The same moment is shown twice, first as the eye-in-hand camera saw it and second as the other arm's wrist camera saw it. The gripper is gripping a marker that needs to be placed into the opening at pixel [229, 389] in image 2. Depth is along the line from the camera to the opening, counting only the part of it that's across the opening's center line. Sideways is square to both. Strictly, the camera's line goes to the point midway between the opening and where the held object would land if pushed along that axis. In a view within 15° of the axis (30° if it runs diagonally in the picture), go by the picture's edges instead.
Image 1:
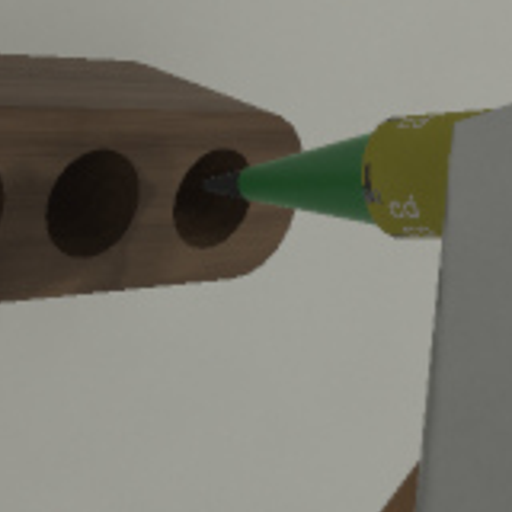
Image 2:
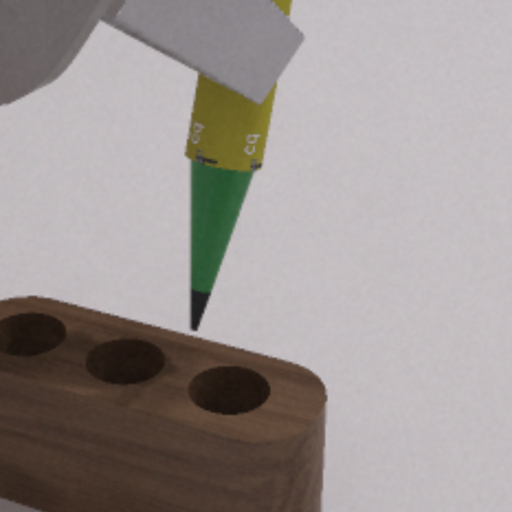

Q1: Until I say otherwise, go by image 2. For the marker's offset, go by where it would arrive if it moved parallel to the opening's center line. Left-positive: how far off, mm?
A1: 7.2 mm
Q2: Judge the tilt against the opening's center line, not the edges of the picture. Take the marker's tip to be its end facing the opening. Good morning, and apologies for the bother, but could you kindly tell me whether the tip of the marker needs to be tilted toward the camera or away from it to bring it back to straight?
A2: Away
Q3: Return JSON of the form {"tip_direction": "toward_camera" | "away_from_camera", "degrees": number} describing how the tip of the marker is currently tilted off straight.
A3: {"tip_direction": "toward_camera", "degrees": 17}
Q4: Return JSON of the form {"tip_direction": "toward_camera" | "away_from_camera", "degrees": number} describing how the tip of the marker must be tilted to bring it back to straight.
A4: {"tip_direction": "away_from_camera", "degrees": 17}
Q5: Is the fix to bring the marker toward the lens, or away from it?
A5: Toward the lens, 9.3 mm.
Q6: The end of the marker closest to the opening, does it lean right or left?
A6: It leans left.
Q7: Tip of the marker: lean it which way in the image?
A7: Right
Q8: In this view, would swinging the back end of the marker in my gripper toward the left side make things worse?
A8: No
